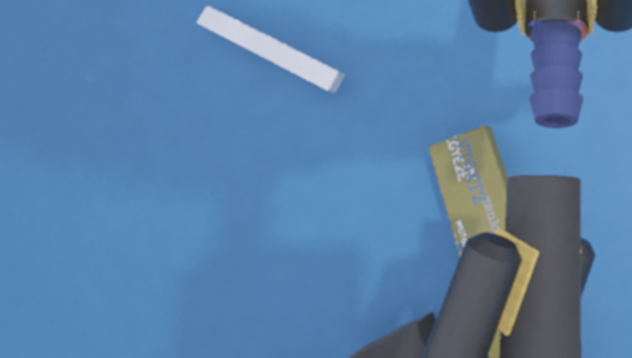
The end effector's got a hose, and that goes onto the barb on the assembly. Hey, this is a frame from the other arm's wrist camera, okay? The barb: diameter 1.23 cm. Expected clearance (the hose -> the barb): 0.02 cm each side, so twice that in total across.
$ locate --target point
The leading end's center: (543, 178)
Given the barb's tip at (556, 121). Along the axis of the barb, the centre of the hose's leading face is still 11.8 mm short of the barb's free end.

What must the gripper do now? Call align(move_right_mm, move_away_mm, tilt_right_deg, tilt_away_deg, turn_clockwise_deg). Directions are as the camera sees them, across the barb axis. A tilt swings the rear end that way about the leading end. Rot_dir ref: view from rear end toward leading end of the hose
align(2.7, -3.1, 1, -9, 0)
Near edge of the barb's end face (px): (556, 113)
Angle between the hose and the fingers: 23.2 degrees
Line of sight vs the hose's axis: 85.0 degrees
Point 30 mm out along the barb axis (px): (556, 268)
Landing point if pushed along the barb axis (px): (544, 125)
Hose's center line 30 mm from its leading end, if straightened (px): (542, 338)
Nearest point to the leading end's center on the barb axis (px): (556, 174)
